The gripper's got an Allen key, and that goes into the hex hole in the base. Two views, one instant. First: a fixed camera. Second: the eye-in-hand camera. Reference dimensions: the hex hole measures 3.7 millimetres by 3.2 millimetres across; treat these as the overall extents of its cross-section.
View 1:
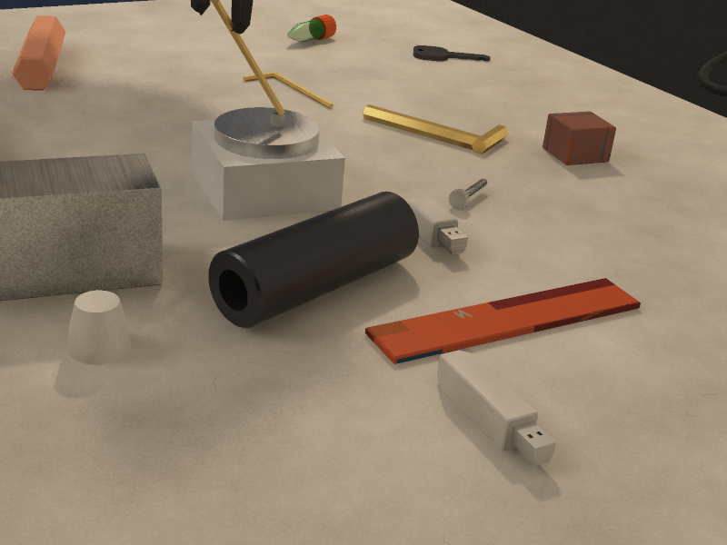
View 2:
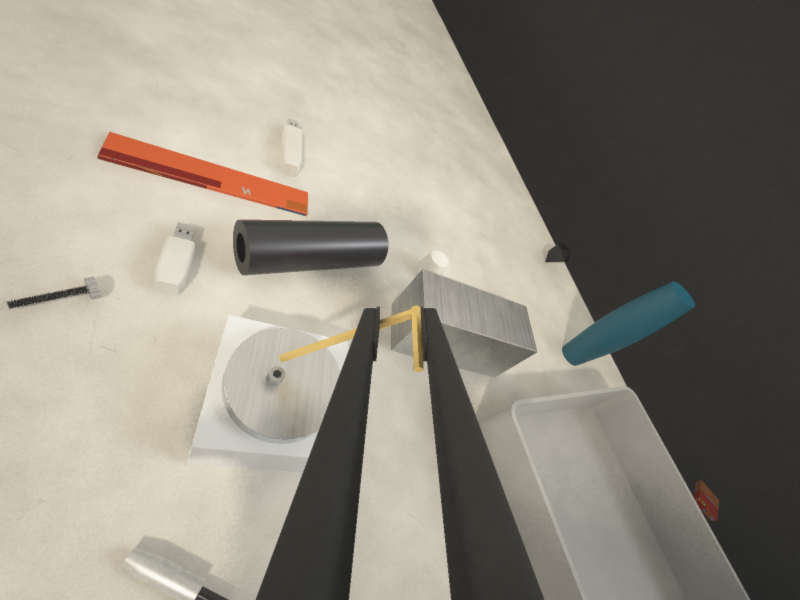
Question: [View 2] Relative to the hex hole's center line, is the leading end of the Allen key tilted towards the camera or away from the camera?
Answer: Towards
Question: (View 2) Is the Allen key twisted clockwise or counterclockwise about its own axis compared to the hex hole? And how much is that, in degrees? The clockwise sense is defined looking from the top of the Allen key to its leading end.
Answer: Can't tell exactly from this view: probably between 26° clockwise and 2° counterclockwise. I'd look again from closer, or from another side.
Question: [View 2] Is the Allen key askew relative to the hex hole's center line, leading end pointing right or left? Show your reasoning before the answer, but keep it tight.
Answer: Leading end at (281, 358)
50 mm back along its center line: (389, 321)
If it were straight, that would be at (323, 289)
The difference has a component of 76.2 px right
At about 3.08 px/mm, that's 76.2 / 3.08 = 24.7 mm
Its top leans asin(24.7 / 50) = 30° that way, so its leading end points left
So: Left
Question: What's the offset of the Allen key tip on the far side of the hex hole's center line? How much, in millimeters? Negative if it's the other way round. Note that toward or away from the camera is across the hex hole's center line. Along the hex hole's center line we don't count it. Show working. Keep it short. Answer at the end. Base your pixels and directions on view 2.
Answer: View 2: leading end at (281, 358), hex hole at (277, 373)
View 1: leading end at (281, 113), hex hole at (278, 113)
Let g be the gap along the axis, d the offset away from view 2's camera, and s the offset to the right in view 2
s ≈ -1.7 mm
In view 2 it looks 6.0 mm out along the axis: 0.44 g + 0.9 d + 0.01 s = 6.0
In view 1 it looks 0.1 mm out along the axis: 0.94 g - 0.34 d = 0.1
Solving: g = 2.1 mm, d = 5.6 mm
So: 5.6
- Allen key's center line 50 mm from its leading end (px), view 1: (226, 20)
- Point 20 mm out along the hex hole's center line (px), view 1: (280, 70)
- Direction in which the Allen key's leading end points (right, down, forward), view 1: [0.41, 0.69, 0.60]
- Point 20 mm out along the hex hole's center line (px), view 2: (291, 351)
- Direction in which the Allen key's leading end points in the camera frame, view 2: [-0.86, 0.31, 0.39]
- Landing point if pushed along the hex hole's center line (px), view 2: (280, 360)
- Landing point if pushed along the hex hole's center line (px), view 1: (281, 117)
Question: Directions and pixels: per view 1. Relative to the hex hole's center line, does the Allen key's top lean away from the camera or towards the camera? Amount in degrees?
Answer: Towards, 11°
